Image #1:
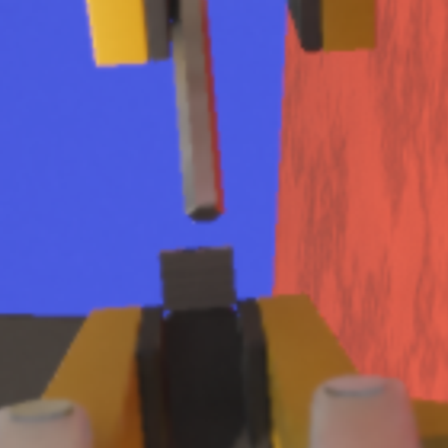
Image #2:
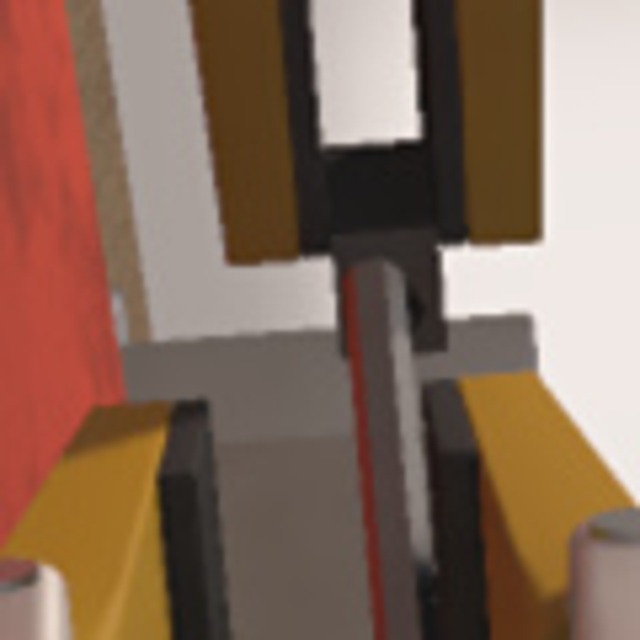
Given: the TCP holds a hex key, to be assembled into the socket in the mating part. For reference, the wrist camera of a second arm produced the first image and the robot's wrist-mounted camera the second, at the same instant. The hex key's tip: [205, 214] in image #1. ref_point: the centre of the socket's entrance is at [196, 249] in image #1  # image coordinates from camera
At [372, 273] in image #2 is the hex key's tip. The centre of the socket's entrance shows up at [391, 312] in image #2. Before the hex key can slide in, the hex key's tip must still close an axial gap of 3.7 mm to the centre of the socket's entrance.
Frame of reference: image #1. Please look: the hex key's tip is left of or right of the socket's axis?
right

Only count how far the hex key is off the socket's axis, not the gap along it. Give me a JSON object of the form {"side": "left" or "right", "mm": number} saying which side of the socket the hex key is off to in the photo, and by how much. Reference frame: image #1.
{"side": "right", "mm": 1.2}

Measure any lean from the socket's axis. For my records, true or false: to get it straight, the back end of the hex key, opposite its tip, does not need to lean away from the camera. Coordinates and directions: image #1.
True

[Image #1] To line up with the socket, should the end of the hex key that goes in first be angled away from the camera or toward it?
away

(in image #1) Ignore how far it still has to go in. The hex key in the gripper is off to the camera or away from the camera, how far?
To the camera, 4.8 mm.

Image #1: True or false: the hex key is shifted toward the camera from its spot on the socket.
True
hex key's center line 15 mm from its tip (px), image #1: [195, 91]
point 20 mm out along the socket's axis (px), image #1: [181, 57]
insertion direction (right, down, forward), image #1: [0.07, 0.99, 0.13]
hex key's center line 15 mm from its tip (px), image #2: [390, 463]
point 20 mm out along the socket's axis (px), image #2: [408, 448]
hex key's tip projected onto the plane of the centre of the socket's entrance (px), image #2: [369, 250]
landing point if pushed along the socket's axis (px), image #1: [207, 250]
